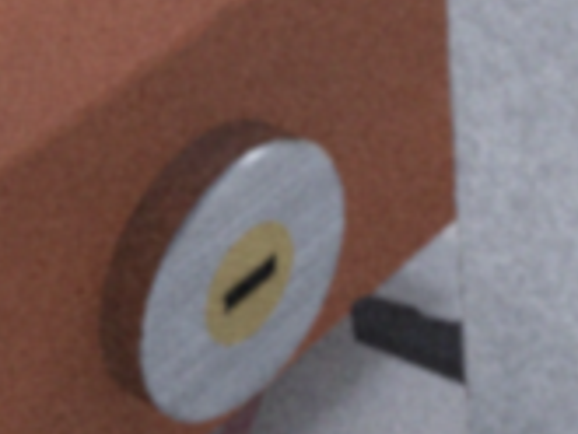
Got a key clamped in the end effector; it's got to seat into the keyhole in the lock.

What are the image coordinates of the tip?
(360, 308)

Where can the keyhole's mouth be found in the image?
(249, 283)

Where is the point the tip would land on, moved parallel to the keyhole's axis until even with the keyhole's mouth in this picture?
(264, 260)

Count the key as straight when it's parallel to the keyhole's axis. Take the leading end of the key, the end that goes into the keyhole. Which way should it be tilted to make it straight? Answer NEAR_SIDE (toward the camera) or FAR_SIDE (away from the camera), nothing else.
NEAR_SIDE

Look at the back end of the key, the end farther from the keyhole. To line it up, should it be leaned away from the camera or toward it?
Away

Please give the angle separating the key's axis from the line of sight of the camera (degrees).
45°

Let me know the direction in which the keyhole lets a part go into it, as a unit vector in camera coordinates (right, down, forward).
[-0.82, -0.37, 0.44]

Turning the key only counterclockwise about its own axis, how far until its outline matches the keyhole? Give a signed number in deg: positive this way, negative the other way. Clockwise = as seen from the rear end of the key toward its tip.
7

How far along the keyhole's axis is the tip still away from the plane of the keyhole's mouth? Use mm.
11.7 mm

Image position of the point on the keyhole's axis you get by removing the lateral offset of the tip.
(345, 332)
